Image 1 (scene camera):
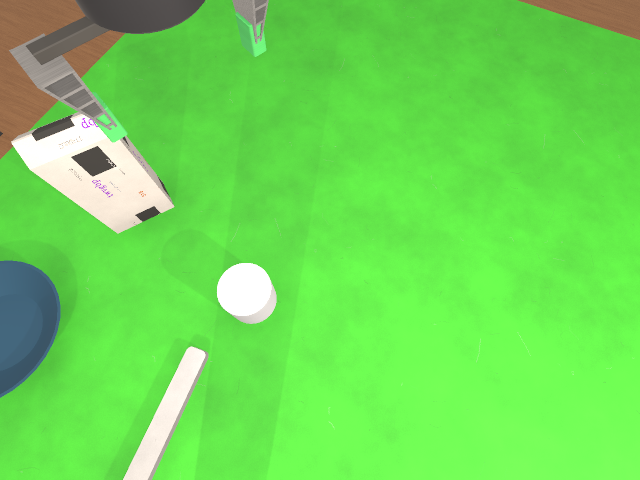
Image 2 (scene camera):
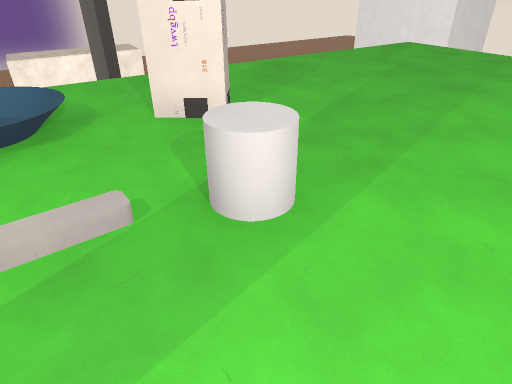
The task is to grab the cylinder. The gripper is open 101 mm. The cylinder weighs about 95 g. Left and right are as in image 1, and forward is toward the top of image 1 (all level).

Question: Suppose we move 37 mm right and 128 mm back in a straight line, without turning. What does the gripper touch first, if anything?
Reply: Nothing
